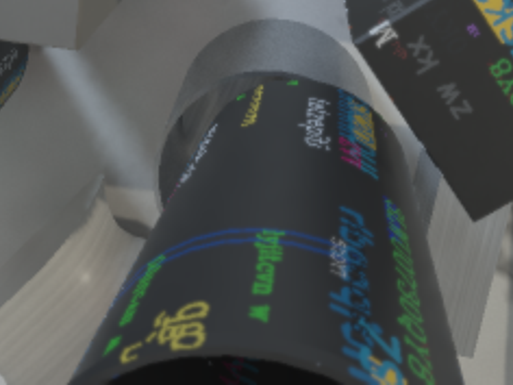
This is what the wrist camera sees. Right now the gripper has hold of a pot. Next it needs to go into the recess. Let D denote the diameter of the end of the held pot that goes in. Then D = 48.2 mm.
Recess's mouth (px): [269, 183]
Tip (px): [301, 181]
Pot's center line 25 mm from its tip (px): [292, 254]
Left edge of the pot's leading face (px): [197, 169]
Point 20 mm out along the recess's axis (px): [265, 238]
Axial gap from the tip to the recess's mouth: 3.8 mm
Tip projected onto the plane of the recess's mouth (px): [301, 172]
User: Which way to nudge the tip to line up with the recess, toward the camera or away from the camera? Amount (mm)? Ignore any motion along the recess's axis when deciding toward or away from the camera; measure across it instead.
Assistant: Away, 3.5 mm
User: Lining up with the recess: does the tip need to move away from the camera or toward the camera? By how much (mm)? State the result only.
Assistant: Away, 3.5 mm
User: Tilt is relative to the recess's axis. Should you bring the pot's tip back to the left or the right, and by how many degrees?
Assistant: The left, 4°
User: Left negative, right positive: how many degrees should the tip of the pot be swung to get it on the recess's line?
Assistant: -4°
